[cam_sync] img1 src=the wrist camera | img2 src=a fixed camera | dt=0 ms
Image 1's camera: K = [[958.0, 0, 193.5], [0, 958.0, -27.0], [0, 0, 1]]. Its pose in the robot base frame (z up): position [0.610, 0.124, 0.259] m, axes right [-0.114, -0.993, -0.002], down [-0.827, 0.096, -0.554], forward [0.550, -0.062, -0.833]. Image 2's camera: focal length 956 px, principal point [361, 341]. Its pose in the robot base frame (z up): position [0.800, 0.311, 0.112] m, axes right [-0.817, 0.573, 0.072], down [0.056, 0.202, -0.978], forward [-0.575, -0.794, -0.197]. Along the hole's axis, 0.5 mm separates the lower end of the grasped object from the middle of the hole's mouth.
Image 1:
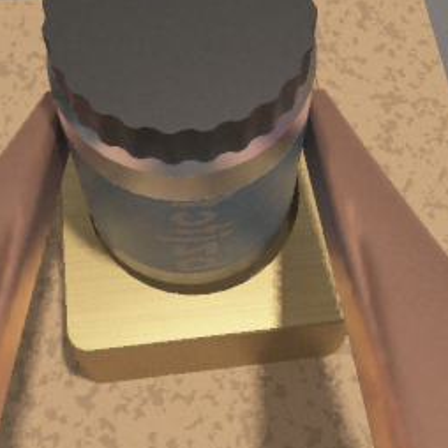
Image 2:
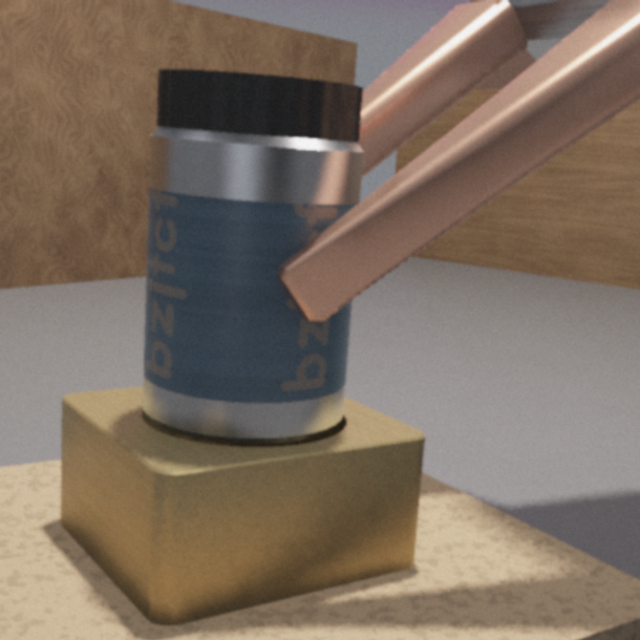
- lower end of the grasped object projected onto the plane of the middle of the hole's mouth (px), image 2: [243, 416]
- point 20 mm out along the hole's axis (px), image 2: [249, 334]
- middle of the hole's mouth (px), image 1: [193, 187]
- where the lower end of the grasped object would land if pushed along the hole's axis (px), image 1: [189, 183]
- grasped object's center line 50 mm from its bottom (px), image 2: [255, 205]

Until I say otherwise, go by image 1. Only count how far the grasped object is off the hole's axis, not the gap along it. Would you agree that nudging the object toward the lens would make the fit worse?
No
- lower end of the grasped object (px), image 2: [243, 414]
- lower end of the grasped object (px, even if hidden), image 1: [189, 183]
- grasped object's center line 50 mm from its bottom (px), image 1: [183, 84]
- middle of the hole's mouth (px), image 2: [245, 415]
